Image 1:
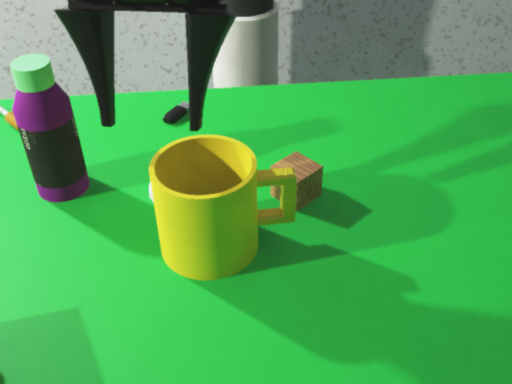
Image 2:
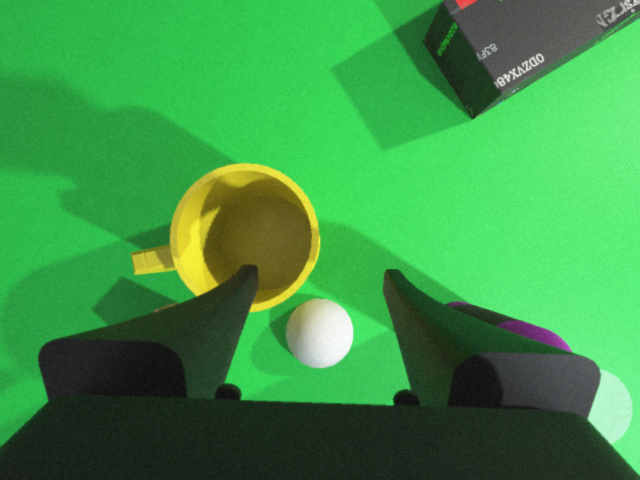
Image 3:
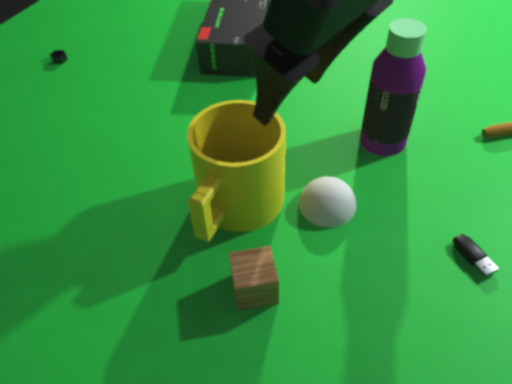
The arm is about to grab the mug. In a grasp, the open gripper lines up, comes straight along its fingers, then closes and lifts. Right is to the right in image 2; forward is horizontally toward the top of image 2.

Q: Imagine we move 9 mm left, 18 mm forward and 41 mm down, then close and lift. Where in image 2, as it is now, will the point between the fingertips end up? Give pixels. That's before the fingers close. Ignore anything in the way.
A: [305, 241]

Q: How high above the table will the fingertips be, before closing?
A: 51 mm

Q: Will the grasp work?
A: Yes

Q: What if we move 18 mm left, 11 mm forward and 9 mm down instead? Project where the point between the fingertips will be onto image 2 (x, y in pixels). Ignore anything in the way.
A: [283, 254]

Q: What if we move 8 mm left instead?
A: [302, 279]

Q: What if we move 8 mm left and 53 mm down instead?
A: [307, 272]

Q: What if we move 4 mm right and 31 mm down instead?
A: [328, 274]

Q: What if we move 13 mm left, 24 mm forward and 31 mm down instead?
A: [297, 230]

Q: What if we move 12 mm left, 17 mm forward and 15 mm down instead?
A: [296, 241]
